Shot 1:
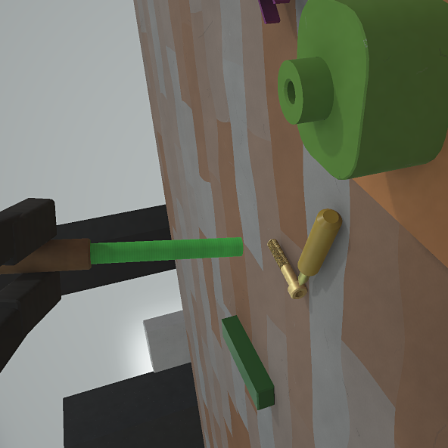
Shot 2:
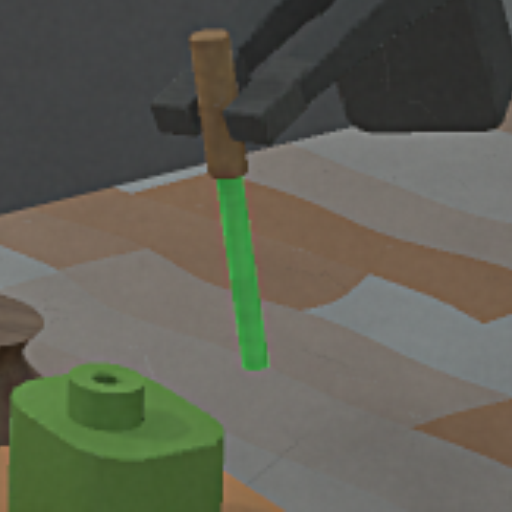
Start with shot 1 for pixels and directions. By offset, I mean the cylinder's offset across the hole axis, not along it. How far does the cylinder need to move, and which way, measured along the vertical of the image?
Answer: 38 mm toward the top

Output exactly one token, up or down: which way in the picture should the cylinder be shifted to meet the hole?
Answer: up

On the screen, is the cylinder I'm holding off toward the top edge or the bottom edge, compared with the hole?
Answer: bottom

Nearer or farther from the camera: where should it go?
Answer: nearer

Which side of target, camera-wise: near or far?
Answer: Far.

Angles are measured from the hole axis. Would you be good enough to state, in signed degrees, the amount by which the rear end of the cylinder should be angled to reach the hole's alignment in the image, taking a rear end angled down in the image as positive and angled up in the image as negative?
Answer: +10°

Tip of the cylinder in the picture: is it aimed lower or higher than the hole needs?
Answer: lower

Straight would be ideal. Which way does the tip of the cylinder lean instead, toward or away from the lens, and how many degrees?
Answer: Toward the lens, 2°

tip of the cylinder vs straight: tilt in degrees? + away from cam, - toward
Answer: -2°
